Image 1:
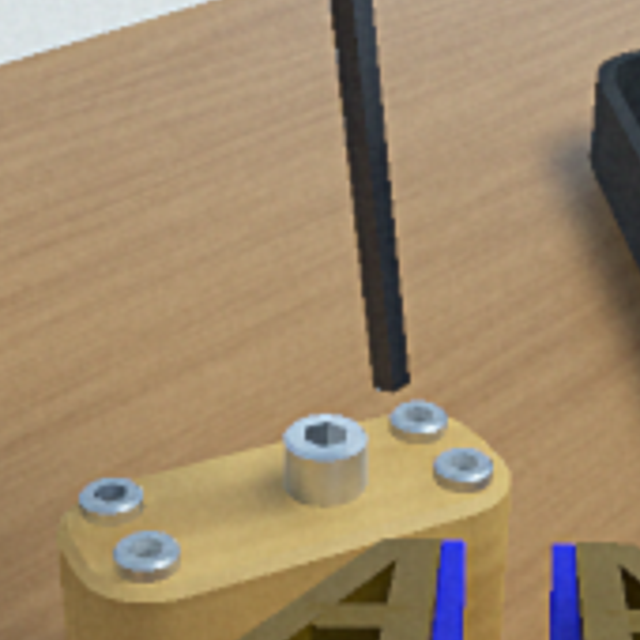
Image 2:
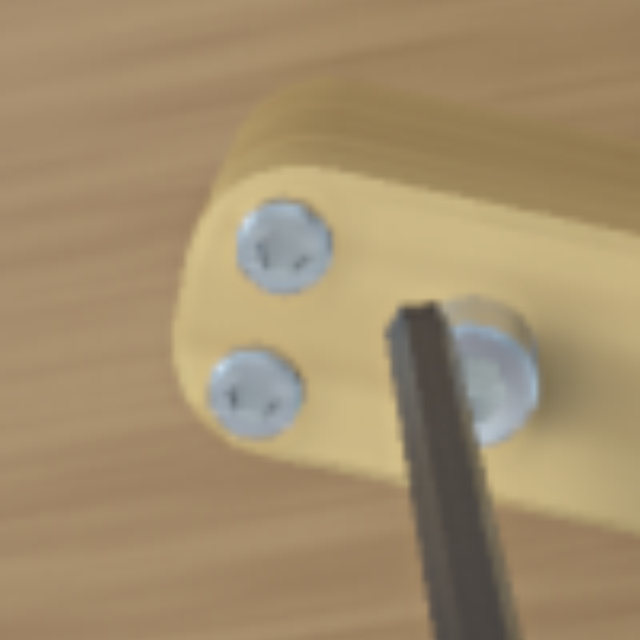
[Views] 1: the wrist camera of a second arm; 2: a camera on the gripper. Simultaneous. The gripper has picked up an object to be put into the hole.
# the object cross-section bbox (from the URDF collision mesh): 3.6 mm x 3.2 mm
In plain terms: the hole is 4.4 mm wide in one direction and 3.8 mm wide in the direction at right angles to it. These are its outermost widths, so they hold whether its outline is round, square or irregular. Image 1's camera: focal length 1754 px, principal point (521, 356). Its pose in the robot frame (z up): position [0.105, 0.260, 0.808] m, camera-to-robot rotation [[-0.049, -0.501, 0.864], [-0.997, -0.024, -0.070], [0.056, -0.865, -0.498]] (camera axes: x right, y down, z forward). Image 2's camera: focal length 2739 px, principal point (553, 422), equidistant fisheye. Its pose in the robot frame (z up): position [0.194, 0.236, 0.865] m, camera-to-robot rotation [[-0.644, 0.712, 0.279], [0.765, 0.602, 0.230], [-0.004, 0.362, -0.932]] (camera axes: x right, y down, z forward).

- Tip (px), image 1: (391, 383)
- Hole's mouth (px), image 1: (325, 434)
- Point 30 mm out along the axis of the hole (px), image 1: (325, 122)
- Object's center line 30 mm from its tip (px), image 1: (357, 61)
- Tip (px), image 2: (418, 329)
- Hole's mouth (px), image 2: (470, 389)
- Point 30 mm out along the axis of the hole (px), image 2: (449, 619)
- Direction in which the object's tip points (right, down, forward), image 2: [-0.11, -0.38, 0.92]
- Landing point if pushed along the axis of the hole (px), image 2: (425, 285)
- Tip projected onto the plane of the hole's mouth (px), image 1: (389, 454)
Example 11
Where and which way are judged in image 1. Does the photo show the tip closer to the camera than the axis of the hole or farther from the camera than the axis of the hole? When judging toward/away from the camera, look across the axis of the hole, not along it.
Closer
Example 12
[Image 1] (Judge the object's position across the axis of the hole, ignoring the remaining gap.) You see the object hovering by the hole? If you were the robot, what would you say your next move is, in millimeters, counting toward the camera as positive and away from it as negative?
-3.3 mm
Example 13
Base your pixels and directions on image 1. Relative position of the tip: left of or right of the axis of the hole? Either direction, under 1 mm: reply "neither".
Right
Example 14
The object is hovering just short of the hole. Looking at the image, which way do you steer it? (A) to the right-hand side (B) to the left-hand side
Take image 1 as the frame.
B
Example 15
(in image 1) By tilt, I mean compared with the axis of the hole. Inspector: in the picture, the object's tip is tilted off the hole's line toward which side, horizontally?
Right
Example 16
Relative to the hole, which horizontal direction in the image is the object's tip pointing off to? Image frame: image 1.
Right
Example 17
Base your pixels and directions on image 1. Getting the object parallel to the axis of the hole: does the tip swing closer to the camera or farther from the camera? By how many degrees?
Closer, 3 degrees
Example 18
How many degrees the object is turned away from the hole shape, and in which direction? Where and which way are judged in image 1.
11° counterclockwise
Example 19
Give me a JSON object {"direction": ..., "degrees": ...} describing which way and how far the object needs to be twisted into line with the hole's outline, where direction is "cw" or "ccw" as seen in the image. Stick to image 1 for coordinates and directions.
{"direction": "cw", "degrees": 11}
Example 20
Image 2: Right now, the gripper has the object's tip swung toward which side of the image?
Left
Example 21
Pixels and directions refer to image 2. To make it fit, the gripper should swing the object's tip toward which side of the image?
Right
